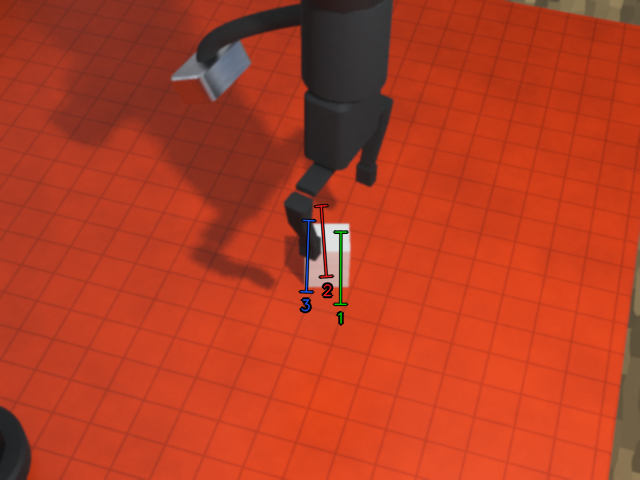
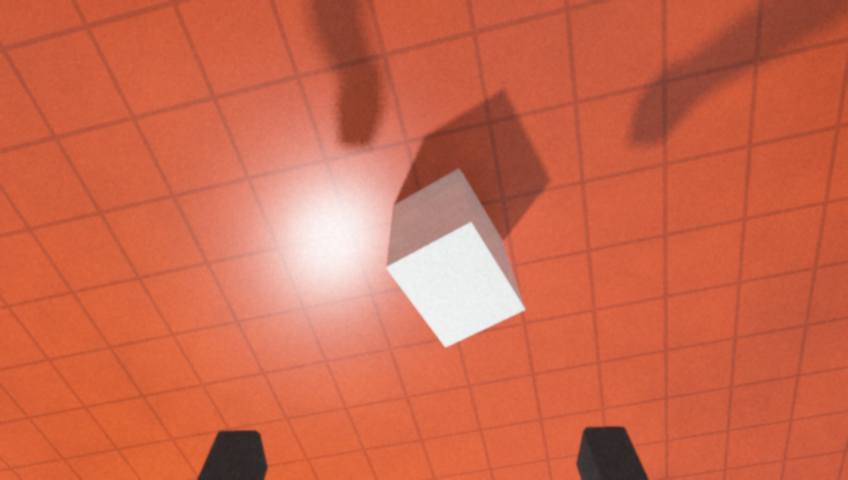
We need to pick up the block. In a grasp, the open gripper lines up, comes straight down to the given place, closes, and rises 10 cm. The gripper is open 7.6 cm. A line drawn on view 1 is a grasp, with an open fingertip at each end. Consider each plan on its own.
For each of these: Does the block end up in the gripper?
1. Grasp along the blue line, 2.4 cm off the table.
Yes.
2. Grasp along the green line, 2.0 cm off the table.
Yes.
